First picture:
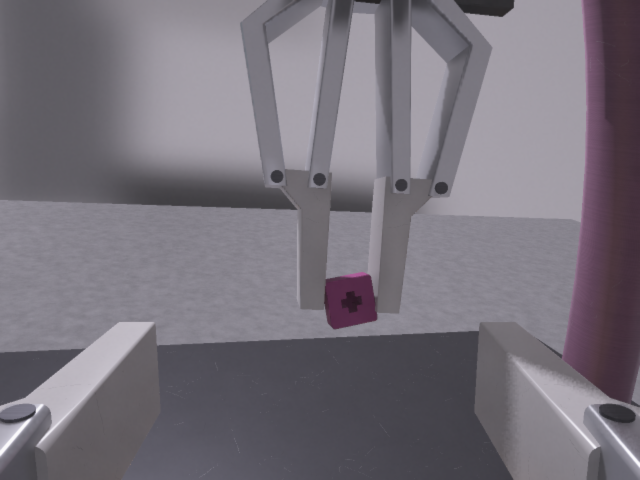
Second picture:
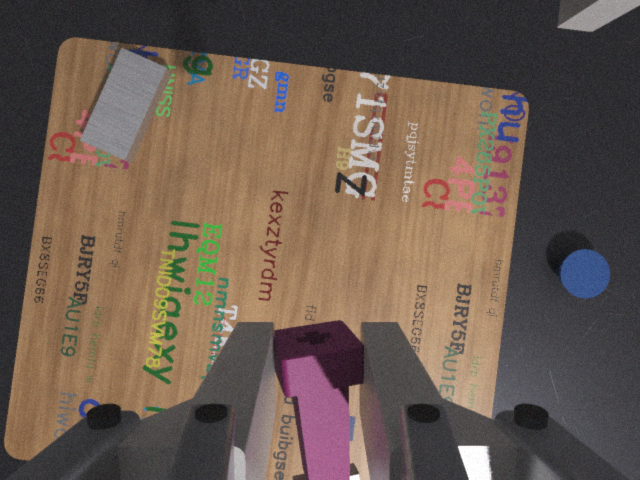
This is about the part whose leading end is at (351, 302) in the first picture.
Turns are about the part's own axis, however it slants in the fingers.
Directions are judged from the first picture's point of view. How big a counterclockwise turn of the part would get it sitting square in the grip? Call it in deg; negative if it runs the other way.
-13

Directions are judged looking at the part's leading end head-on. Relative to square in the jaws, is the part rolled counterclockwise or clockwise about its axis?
counterclockwise
